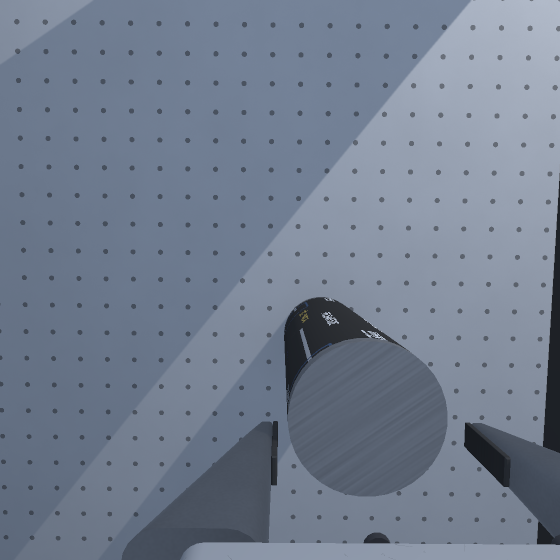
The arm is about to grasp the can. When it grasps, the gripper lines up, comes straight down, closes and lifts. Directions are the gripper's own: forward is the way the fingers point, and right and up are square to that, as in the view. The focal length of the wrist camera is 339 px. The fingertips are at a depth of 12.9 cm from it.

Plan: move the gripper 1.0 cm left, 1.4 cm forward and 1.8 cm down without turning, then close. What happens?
It slips out as the fingers close.

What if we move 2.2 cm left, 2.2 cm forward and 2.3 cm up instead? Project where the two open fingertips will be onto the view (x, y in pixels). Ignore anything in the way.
(228, 356) and (388, 357)

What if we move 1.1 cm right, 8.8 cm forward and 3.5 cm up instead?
(296, 308) and (408, 309)

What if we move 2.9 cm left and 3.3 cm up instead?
(201, 347) and (390, 348)

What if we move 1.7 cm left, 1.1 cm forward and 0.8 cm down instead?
(238, 439) and (409, 440)
